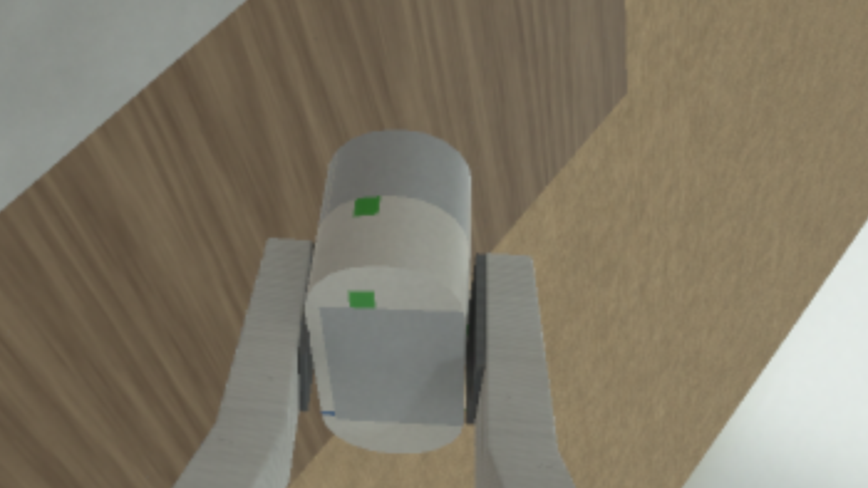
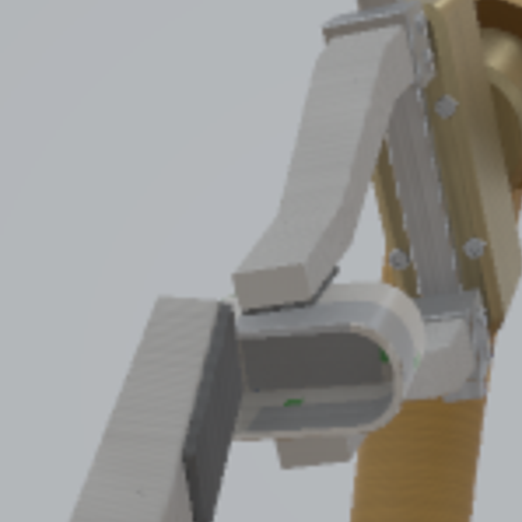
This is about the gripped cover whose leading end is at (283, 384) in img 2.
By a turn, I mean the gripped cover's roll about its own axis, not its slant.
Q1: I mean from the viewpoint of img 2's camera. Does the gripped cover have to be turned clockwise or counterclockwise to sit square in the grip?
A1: counterclockwise

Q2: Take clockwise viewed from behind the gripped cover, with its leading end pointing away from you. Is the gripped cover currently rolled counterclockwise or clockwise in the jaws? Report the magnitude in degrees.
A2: counterclockwise, 5.1°

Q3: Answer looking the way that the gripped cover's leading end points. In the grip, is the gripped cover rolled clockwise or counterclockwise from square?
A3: counterclockwise

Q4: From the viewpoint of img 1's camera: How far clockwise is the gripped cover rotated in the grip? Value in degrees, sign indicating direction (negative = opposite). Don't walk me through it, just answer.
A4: -5.1
